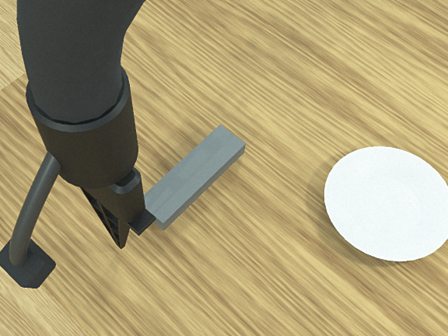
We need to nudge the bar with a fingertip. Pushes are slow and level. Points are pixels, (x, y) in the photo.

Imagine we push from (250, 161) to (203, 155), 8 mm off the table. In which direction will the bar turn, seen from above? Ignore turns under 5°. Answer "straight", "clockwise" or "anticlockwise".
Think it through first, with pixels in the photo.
In the photo, it goes mostly left.
The center of mass is at (192, 175).
The push's line passes above the center of mass.
Pushing left, above the center of mass, turns it counterclockwise.
Answer: anticlockwise
